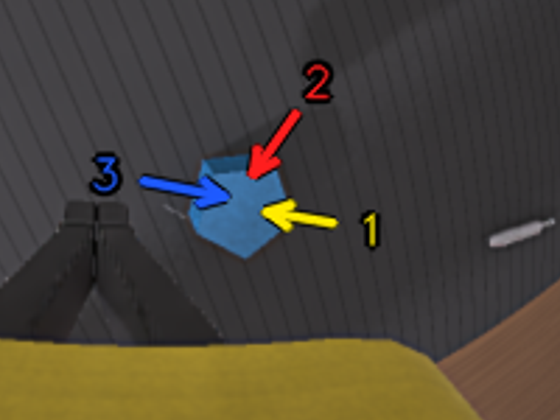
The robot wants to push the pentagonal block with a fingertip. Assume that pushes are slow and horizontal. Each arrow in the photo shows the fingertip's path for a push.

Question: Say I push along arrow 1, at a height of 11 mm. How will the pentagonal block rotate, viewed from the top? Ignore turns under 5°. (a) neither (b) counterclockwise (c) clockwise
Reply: a
